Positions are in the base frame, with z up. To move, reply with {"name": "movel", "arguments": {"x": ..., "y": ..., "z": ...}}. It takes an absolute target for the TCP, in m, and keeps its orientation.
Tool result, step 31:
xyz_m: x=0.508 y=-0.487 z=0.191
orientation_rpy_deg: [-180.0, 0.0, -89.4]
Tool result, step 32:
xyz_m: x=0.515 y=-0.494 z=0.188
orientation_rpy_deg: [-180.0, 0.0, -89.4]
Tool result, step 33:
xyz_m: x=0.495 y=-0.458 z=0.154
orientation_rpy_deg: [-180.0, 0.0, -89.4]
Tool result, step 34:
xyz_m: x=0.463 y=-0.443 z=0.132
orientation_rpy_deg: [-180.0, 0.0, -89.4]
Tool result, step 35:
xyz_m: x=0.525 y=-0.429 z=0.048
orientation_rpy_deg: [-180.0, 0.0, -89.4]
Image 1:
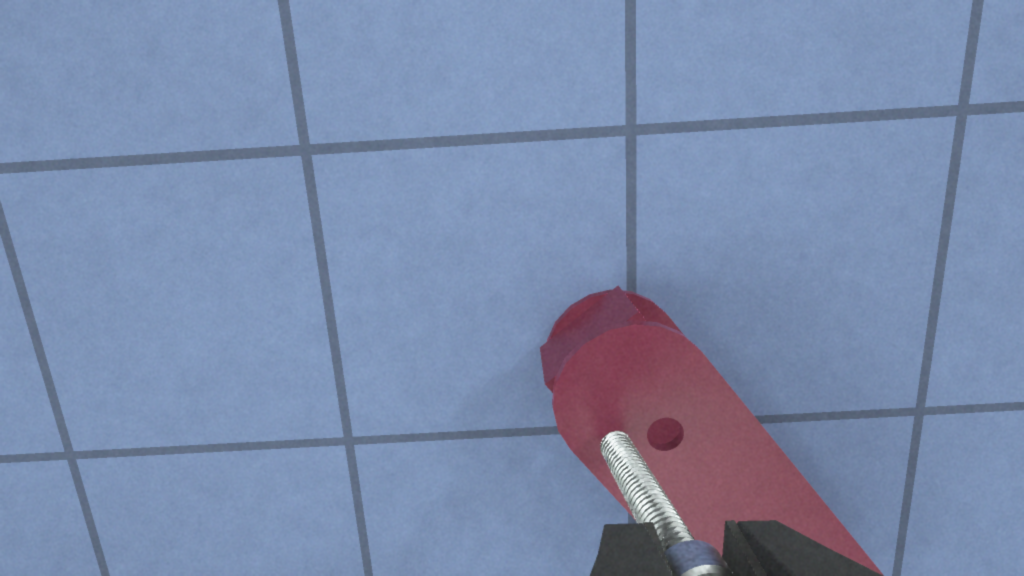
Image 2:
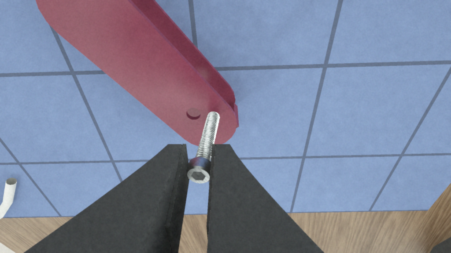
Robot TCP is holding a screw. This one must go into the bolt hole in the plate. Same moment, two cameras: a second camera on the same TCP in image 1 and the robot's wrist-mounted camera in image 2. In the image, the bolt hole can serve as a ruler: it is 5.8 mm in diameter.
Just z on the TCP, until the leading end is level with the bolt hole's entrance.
{"name": "movel", "arguments": {"x": 0.525, "y": -0.429, "z": 0.046}}
